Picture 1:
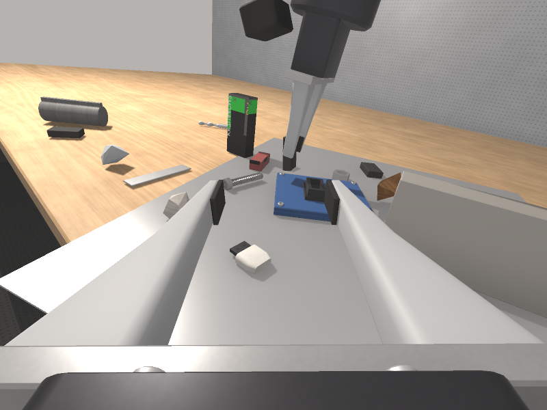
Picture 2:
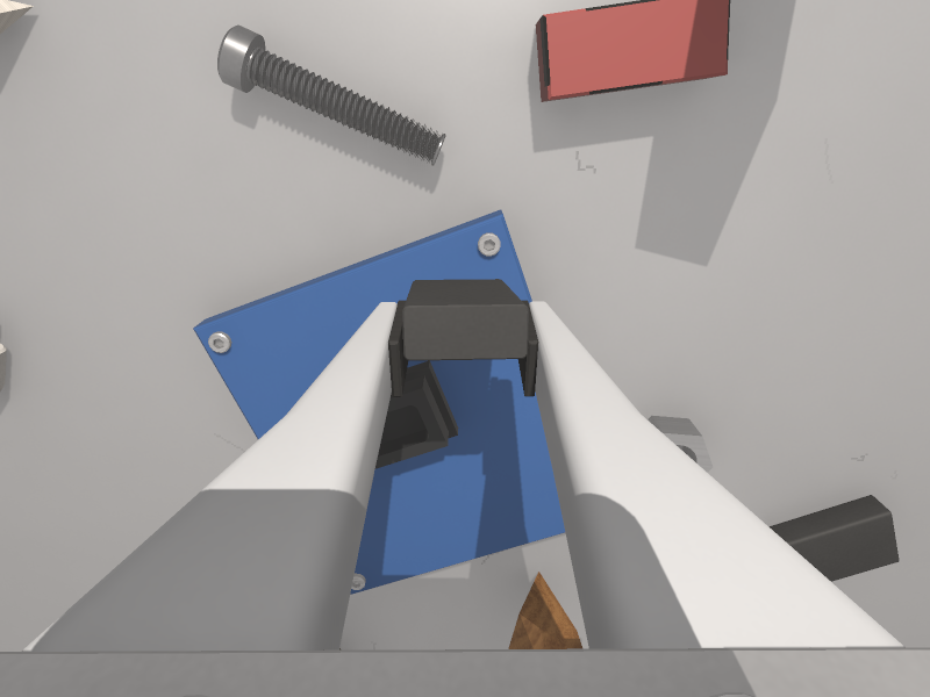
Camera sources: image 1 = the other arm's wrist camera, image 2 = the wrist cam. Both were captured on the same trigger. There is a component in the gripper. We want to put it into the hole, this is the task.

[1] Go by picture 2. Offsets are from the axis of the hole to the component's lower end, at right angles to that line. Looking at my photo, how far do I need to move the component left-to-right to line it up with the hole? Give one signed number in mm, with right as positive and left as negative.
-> -12.2 mm
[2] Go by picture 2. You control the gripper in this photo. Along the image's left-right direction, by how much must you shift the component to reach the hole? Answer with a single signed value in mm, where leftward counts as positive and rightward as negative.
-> +12.2 mm
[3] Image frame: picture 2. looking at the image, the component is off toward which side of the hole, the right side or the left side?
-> the right side
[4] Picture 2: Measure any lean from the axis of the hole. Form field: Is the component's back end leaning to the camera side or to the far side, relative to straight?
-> The back end leans 8° to the camera side.
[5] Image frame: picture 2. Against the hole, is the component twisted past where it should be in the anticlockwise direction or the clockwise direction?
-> clockwise
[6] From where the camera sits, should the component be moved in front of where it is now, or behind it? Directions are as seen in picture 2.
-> behind
